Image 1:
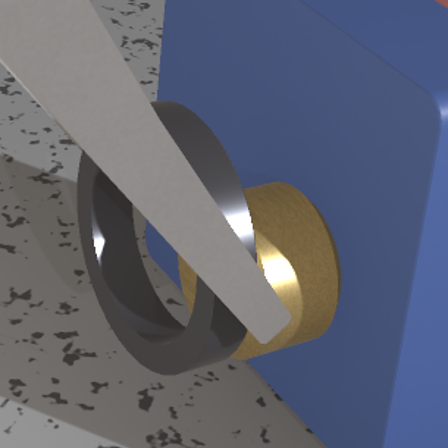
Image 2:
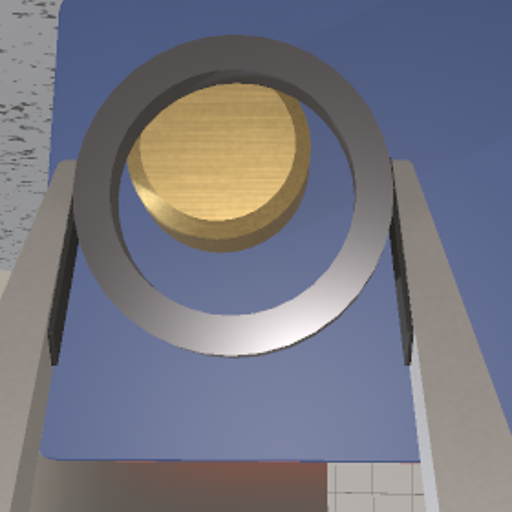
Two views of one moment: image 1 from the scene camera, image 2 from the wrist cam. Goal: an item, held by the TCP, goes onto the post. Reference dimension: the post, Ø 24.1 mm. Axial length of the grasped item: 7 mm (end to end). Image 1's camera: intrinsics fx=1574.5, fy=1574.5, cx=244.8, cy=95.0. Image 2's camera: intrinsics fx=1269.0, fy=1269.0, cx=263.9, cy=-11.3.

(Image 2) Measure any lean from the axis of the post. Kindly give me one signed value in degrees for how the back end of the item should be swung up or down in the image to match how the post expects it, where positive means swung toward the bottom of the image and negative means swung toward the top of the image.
-2°
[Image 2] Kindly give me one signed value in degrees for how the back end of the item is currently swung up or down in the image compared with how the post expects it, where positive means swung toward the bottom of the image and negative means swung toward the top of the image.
+2°
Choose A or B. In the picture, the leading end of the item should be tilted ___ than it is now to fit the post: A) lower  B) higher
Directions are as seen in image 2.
A
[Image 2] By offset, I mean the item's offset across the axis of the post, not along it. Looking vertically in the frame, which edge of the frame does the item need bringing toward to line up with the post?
The top edge
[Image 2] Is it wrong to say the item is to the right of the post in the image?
No
